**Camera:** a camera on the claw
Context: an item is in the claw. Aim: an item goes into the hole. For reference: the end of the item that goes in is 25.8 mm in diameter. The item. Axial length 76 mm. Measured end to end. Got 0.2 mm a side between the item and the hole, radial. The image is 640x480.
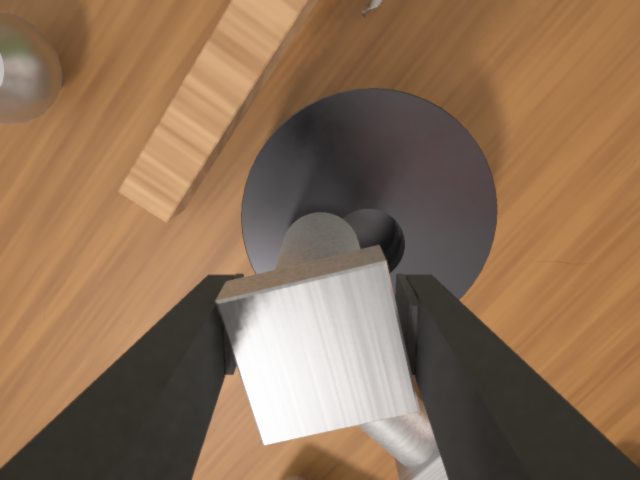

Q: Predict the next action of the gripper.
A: Move the item 16.0 mm to the right and 3.2 mm away from the viewer. Then push it straight in.
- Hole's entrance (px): (367, 245)
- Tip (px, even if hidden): (320, 248)
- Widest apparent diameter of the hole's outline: 75 px
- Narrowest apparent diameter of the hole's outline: 71 px
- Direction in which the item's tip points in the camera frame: [0.00, -0.26, 0.97]
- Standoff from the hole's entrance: 4.1 mm
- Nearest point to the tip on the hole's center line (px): (368, 248)
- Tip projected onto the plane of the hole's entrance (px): (320, 244)
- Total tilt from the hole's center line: 0 degrees
